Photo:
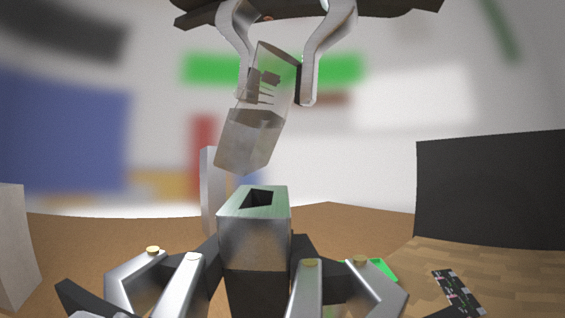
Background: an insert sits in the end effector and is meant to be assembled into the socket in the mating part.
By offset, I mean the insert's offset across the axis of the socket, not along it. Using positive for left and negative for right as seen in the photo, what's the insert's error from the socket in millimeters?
+5.2 mm
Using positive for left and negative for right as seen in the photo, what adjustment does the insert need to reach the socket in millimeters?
-5.2 mm
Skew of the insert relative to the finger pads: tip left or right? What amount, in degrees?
21 degrees left
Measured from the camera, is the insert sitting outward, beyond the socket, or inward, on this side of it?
Outward
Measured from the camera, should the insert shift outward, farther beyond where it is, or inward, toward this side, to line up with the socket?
Inward
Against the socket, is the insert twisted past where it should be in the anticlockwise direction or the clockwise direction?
clockwise
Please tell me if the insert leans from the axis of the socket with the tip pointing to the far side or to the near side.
Far side
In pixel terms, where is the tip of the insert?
(245, 164)
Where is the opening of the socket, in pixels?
(259, 197)
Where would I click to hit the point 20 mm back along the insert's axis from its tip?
(262, 120)
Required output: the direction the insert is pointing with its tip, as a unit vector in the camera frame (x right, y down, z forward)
[-0.38, 0.86, 0.33]
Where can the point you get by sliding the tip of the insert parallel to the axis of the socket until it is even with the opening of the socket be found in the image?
(246, 194)
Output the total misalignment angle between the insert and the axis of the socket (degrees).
27
